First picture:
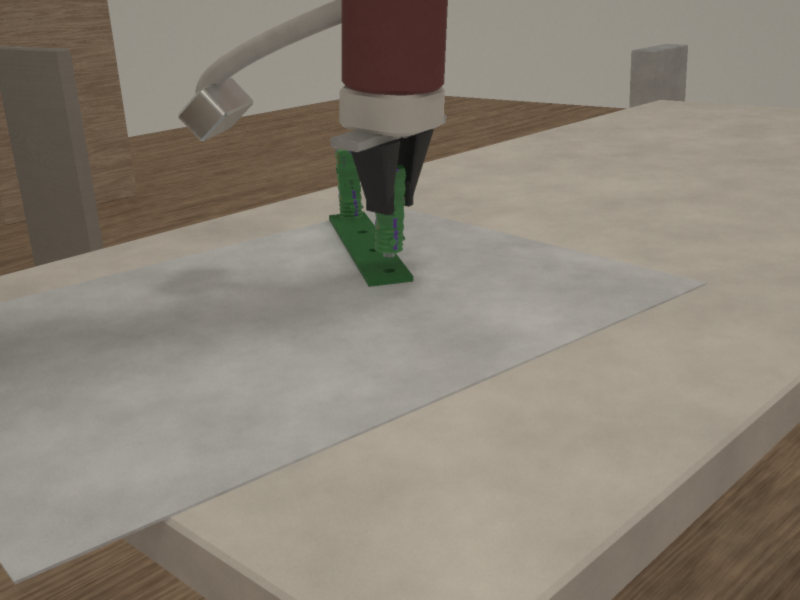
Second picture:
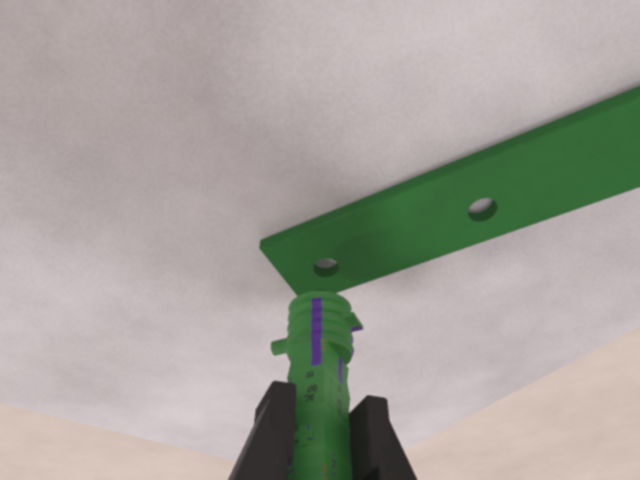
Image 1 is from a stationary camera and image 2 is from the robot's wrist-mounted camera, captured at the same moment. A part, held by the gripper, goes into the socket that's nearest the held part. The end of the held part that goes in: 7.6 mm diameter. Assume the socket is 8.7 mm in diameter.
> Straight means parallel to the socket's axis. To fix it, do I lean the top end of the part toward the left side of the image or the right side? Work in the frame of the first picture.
Left side
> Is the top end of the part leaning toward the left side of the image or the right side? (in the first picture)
Right side
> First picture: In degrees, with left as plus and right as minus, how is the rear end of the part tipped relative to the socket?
-4°
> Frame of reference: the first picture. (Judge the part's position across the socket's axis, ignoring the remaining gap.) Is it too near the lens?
Yes
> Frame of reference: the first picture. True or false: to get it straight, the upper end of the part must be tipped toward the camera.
False
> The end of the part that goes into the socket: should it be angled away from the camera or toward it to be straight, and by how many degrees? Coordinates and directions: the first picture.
Toward the camera, 3°
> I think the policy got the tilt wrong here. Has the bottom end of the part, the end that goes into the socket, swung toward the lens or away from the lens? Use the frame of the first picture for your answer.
away
